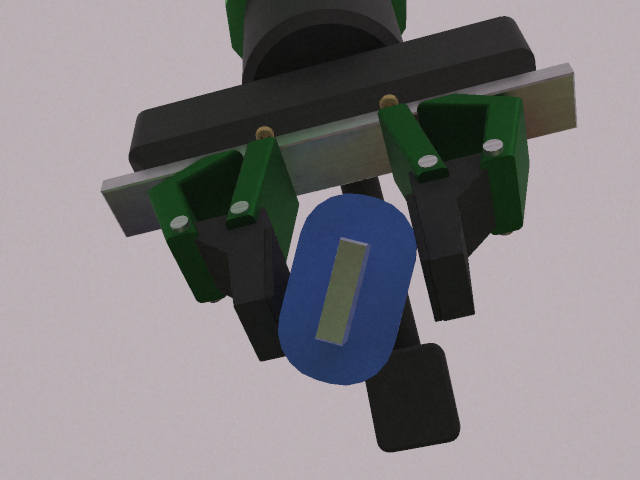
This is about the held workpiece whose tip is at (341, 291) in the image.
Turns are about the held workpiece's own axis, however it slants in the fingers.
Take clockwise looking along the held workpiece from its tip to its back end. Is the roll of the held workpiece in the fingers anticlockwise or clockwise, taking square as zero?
clockwise
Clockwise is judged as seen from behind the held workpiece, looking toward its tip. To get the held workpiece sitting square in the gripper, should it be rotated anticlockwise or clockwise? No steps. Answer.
clockwise
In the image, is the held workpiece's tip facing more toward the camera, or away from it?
toward
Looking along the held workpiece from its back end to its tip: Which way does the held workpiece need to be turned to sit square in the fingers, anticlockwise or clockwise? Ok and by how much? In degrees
27 degrees clockwise
